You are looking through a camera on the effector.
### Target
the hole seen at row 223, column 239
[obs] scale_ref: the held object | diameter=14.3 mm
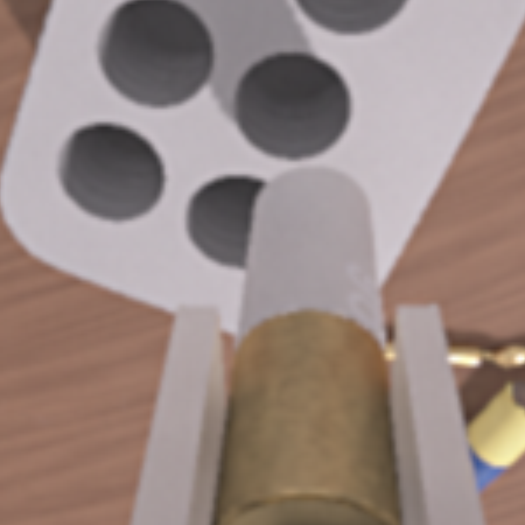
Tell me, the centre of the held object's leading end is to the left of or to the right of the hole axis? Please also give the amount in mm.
9 mm right
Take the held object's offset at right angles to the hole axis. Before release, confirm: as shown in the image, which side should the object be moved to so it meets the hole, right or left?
Left
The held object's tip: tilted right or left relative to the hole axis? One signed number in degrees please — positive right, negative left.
+1
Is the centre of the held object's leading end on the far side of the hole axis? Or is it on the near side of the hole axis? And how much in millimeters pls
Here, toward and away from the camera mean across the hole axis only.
9 mm to the near side
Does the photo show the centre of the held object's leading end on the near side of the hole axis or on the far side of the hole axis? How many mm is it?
9 mm to the near side
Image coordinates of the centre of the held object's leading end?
[312, 215]
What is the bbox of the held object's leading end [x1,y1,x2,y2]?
[254, 164, 371, 264]
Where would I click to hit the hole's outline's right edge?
[295, 227]
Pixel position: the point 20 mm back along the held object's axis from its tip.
[311, 315]
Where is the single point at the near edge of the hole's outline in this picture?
[242, 174]
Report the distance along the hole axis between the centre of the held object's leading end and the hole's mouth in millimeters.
12 mm
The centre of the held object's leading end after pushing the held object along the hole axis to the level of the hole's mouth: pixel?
[312, 170]
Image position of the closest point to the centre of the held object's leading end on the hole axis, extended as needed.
[232, 271]
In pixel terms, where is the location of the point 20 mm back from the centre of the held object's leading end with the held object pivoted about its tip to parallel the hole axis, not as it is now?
[312, 315]
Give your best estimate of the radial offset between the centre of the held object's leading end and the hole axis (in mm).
13
